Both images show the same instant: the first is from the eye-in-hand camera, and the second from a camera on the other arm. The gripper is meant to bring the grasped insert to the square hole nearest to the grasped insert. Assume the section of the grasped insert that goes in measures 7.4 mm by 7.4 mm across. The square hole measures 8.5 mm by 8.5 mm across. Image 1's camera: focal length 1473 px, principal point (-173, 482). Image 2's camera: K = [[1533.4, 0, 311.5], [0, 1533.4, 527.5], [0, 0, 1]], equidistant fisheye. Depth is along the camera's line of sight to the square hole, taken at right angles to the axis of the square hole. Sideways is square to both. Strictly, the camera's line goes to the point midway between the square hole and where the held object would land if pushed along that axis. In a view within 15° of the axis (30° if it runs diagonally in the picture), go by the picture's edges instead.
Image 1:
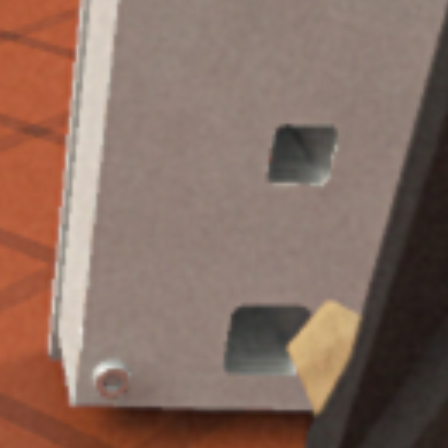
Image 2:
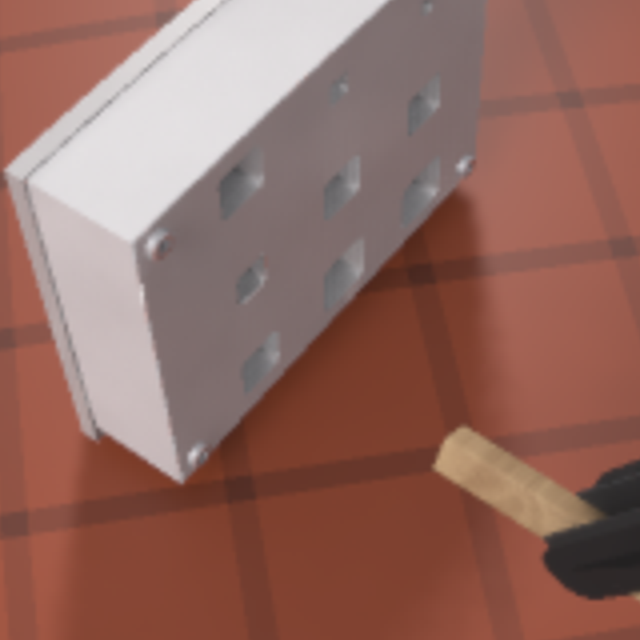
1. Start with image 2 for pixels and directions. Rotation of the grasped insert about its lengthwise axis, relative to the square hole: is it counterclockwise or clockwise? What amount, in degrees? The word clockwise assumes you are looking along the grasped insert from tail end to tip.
clockwise, 29°
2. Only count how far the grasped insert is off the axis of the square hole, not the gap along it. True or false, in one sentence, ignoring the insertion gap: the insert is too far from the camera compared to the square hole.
False, it is not too far from the camera.
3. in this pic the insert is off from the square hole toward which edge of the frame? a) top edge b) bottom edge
b
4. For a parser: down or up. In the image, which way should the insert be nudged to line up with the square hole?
up
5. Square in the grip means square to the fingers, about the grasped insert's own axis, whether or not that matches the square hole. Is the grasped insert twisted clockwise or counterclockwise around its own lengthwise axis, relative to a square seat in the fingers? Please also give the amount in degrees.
clockwise, 29°
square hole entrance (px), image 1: (302, 155)
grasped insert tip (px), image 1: (333, 339)
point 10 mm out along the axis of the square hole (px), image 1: (319, 183)
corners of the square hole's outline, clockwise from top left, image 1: (276, 125), (339, 126), (327, 184), (266, 183)
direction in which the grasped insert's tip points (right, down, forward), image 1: [0.04, -0.57, 0.82]
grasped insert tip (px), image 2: (448, 447)
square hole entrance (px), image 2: (251, 280)
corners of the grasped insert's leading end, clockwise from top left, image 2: (445, 438), (465, 423), (452, 455), (432, 470)
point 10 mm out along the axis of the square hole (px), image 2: (292, 304)
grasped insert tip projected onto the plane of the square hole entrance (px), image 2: (225, 308)
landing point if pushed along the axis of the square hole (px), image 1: (242, 157)
